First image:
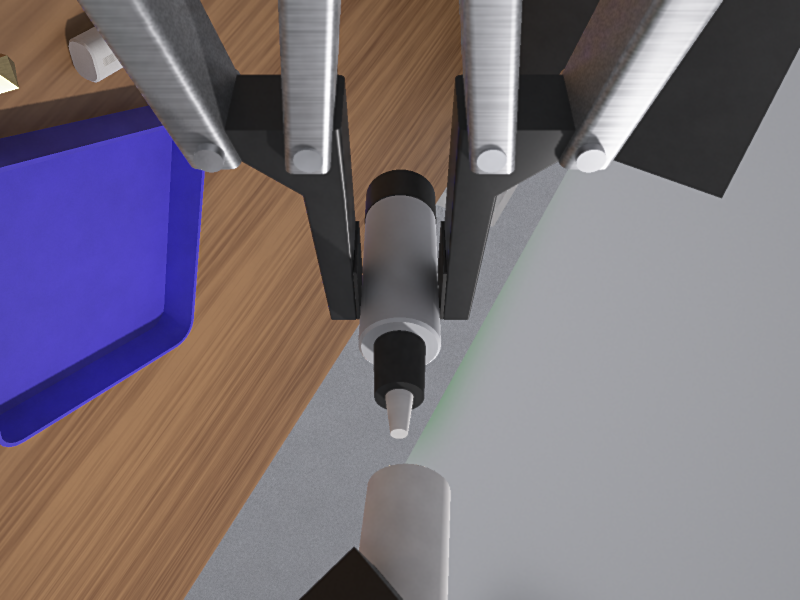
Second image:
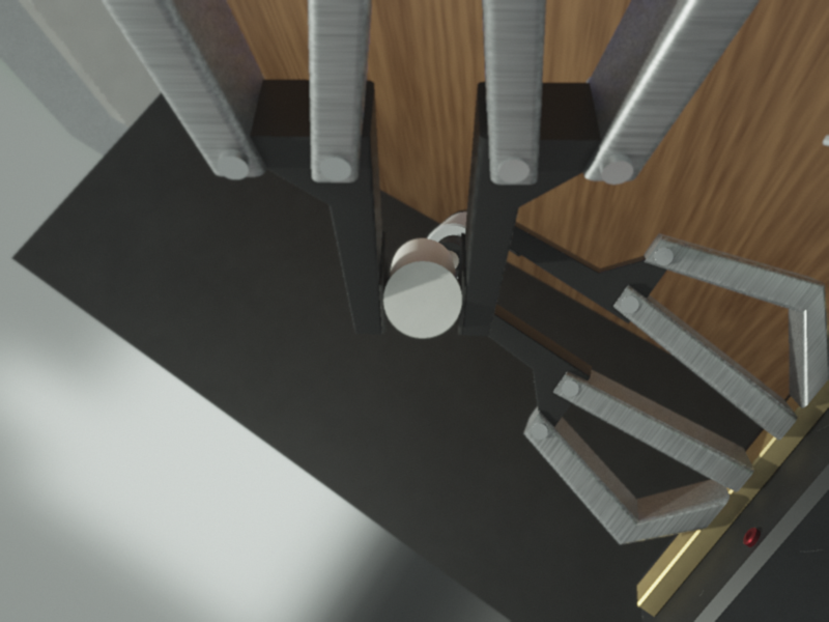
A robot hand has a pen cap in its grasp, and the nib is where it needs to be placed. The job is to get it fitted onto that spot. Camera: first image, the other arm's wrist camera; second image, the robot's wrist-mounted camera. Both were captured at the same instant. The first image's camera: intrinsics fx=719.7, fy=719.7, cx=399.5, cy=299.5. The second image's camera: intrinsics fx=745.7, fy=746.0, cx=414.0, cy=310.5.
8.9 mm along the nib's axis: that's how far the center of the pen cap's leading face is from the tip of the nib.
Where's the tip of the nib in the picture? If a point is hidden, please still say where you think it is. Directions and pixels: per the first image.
(399, 433)

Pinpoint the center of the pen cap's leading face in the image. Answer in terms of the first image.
(408, 488)

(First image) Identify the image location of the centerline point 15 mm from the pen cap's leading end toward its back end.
(402, 567)

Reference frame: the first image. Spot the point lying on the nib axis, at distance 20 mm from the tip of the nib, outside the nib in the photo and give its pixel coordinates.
(398, 540)

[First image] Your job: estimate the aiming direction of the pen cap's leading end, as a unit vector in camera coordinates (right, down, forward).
[0.08, -0.63, 0.77]

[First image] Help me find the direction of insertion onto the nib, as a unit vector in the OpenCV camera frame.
[0.00, -0.72, 0.69]

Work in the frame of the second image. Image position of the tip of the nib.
(444, 265)

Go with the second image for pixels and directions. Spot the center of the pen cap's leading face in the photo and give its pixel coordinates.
(423, 269)

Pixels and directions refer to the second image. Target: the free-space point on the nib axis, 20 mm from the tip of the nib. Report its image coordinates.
(434, 279)

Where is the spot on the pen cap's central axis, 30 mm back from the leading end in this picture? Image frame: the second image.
(422, 293)

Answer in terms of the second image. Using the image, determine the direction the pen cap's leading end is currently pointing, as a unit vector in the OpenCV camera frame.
[0.01, -0.21, 0.98]

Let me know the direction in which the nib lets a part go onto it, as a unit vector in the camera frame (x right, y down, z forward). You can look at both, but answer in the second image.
[0.15, -0.21, 0.97]

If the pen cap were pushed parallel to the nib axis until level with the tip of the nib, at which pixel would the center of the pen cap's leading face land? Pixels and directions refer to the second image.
(428, 263)

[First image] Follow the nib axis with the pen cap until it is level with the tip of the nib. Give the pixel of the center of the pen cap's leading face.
(408, 445)

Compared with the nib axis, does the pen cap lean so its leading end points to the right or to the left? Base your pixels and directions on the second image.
left

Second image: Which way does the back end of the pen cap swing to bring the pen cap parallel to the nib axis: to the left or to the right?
left

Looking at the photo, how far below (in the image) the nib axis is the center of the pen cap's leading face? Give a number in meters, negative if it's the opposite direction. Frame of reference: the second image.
-0.0004

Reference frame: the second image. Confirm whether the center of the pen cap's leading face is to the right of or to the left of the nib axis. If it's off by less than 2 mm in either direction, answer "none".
left

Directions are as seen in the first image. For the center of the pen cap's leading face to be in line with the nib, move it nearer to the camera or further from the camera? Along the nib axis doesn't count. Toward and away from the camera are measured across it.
nearer

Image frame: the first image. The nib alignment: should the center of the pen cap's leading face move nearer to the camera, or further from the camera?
nearer
